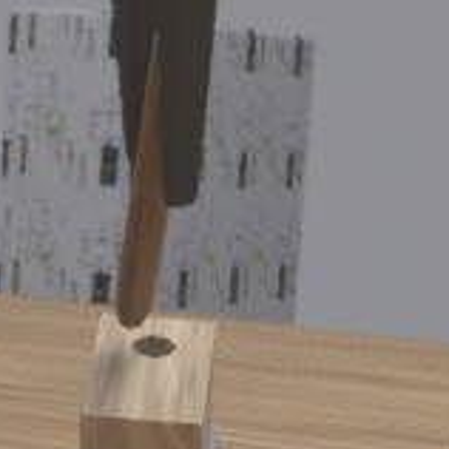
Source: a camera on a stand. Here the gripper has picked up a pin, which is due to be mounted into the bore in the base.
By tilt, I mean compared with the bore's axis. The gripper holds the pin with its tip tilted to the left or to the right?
The tip is tilted to the left.

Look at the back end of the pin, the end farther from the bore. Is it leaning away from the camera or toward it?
Toward it

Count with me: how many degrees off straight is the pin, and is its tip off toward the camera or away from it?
16.4 degrees, away from the camera.

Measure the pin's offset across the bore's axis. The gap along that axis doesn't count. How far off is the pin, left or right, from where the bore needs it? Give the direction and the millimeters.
3.8 mm left

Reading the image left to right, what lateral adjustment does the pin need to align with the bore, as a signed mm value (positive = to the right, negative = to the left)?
+3.8 mm

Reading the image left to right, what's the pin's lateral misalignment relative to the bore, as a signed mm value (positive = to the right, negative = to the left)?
-3.8 mm
